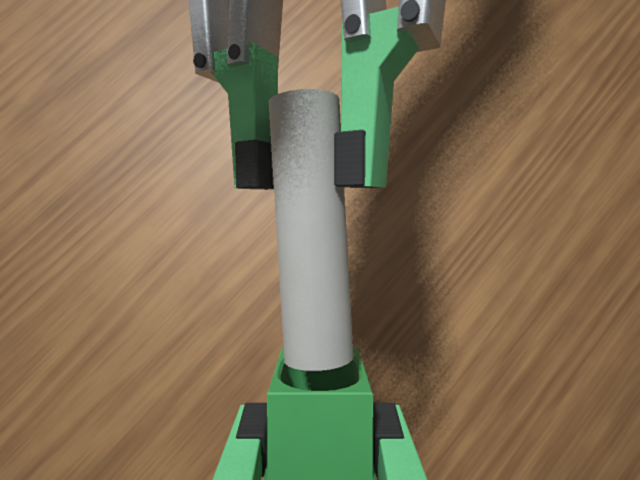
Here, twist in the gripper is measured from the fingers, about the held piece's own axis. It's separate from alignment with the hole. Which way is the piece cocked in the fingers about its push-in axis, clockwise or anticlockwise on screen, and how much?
anticlockwise, 26°
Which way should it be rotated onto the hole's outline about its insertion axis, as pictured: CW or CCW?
CCW
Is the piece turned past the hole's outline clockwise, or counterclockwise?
clockwise
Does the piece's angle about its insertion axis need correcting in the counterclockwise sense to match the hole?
Yes.
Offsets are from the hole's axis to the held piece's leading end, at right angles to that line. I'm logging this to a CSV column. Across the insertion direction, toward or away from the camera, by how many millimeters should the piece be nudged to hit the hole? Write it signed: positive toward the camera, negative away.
-6
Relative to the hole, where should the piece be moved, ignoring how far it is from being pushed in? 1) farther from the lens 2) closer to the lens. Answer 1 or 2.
1
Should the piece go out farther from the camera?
Yes
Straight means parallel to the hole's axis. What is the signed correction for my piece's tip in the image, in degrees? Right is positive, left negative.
-3°
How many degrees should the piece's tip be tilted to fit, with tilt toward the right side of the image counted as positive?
-3°
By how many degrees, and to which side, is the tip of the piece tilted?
3° to the right
